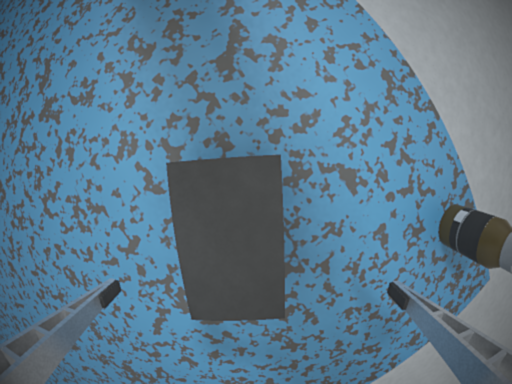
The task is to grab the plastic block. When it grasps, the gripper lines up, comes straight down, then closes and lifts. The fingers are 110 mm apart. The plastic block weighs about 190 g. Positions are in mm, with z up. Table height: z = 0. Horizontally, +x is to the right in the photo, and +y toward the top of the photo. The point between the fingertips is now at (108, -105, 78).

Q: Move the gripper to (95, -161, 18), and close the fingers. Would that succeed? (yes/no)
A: no
